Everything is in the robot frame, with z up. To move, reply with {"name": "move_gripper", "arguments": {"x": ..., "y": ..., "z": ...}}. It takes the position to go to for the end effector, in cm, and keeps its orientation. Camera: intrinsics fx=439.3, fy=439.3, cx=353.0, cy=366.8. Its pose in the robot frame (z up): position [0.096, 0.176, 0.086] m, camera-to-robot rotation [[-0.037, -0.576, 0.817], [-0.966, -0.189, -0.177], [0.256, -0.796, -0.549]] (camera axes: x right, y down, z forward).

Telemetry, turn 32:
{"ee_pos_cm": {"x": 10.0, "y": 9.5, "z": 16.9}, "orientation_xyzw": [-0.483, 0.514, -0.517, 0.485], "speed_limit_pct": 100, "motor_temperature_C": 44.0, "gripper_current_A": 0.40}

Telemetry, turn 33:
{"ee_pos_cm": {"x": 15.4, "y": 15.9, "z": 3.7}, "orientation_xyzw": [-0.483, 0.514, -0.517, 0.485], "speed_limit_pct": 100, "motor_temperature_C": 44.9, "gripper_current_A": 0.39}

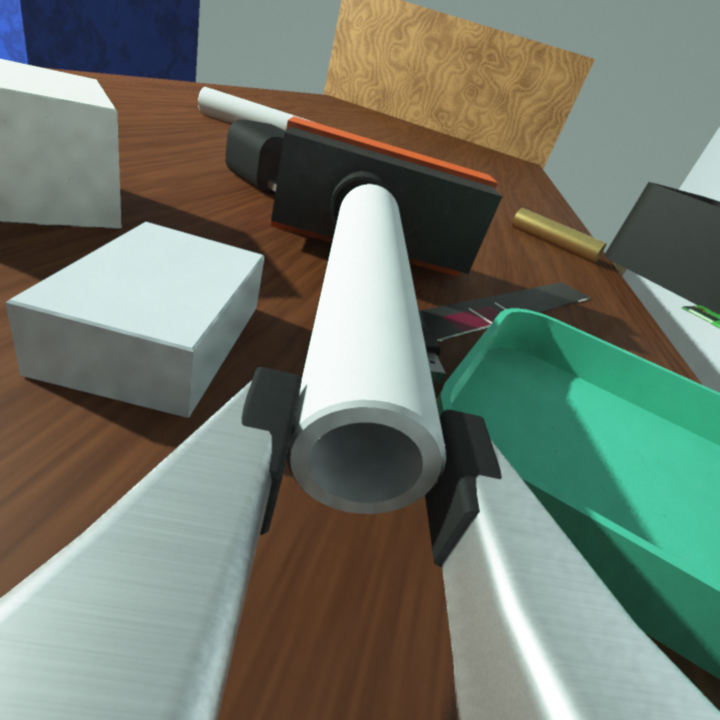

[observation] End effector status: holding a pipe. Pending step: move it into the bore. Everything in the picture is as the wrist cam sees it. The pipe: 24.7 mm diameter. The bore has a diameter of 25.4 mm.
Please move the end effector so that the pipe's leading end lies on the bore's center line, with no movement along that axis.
{"name": "move_gripper", "arguments": {"x": 15.4, "y": 16.2, "z": 3.4}}

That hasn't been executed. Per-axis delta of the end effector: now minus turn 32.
{"x": 5.4, "y": 6.4, "z": -13.2}

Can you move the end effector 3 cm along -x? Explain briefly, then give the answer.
Now at {"x": 15.4, "y": 15.9, "z": 3.7}
Move by {"x": -3.0, "y": 0.0, "z": 0.0}
x: 15.4 - 3.0 = 12.4
y: 15.9 + 0.0 = 15.9
z: 3.7 + 0.0 = 3.7
Final answer: {"name": "move_gripper", "arguments": {"x": 12.4, "y": 15.9, "z": 3.7}}
